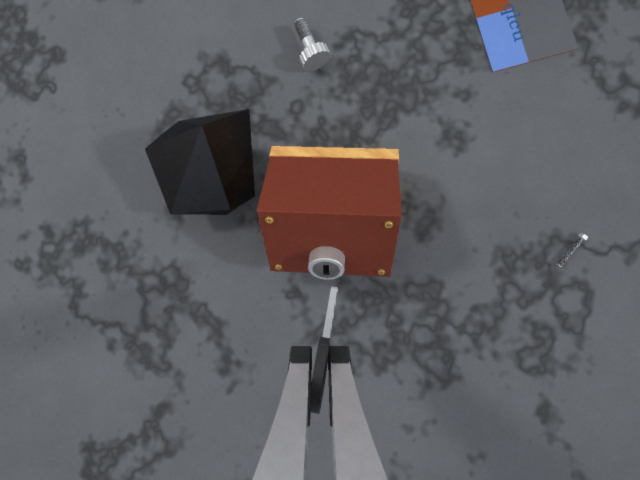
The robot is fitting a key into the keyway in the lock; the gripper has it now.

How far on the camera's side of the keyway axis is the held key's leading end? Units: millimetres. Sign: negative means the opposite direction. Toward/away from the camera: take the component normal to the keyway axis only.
+15

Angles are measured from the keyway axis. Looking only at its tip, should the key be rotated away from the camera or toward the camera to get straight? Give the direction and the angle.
Toward the camera, 2°

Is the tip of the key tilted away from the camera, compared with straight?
Yes

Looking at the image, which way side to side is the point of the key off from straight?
Right

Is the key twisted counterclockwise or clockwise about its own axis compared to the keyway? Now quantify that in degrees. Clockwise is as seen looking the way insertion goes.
Clockwise, 3 degrees
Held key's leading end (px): [334, 288]
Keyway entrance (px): [326, 269]
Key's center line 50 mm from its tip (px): [316, 397]
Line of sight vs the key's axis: 56 degrees
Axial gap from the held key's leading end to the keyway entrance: 21 mm
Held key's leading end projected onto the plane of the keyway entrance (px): [337, 252]
